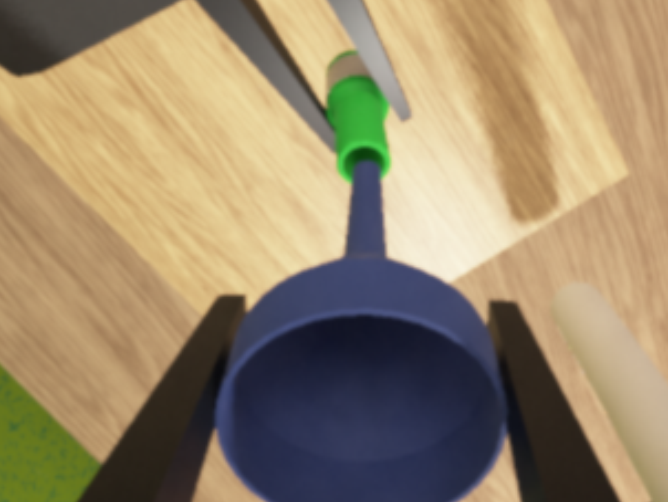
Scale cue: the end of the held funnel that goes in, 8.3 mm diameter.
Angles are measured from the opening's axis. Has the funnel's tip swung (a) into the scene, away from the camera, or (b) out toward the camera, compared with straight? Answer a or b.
a
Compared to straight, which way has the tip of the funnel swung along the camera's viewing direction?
Away from the camera
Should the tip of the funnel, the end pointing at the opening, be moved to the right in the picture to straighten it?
No
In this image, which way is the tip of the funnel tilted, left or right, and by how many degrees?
Right, 4 degrees
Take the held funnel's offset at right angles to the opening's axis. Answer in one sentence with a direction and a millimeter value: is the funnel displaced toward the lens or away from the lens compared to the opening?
It is displaced 4.4 mm toward the lens.
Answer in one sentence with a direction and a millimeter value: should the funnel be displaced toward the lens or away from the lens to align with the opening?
It should be displaced 4.4 mm away from the lens.
